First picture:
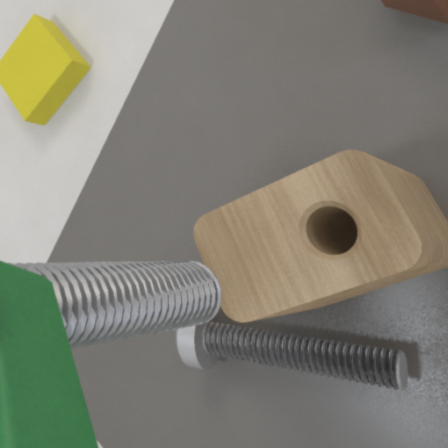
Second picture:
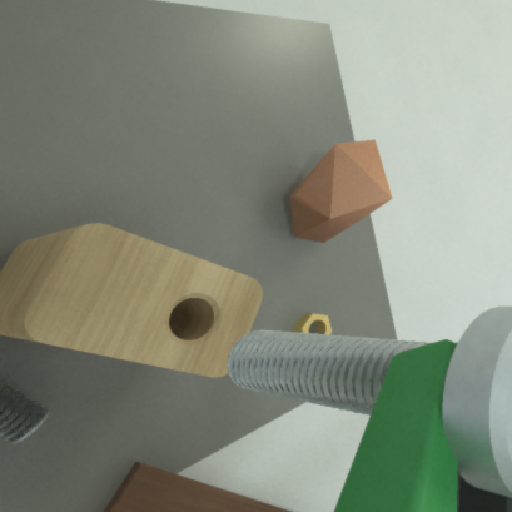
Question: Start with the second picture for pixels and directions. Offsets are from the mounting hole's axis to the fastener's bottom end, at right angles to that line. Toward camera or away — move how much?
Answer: 16.8 mm away from the camera.
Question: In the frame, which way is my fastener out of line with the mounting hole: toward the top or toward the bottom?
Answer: bottom
